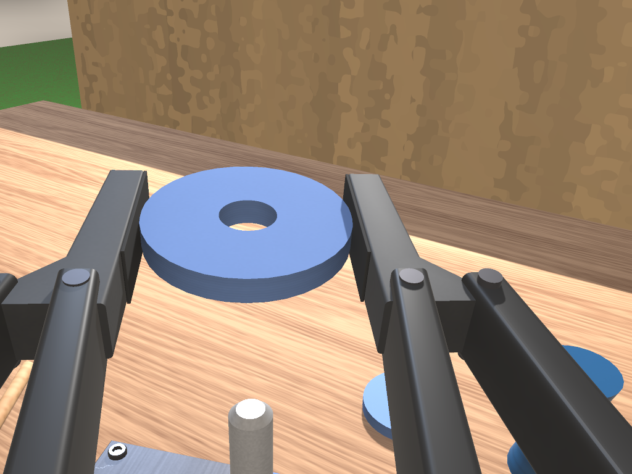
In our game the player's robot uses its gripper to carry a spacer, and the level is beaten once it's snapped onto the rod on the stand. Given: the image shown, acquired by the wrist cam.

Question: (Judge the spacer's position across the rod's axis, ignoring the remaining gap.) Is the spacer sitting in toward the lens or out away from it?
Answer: out
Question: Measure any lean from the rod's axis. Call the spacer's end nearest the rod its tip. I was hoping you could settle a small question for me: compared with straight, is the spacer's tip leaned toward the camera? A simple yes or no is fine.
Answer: No
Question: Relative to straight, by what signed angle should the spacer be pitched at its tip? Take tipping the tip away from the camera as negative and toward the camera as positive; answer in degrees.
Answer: +8°
